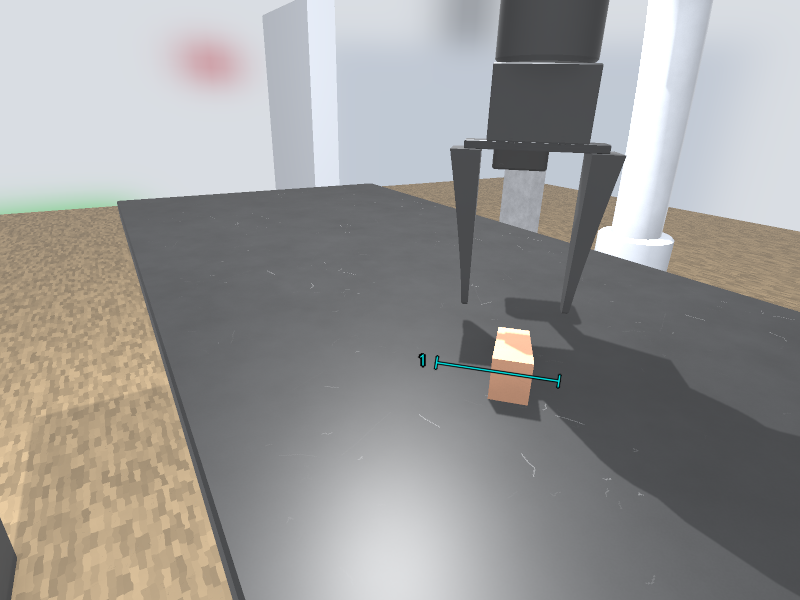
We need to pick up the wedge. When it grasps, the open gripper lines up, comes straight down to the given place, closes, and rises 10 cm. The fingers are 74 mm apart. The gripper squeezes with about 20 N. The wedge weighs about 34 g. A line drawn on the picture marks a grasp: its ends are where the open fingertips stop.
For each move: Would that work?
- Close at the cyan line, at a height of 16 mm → Yes
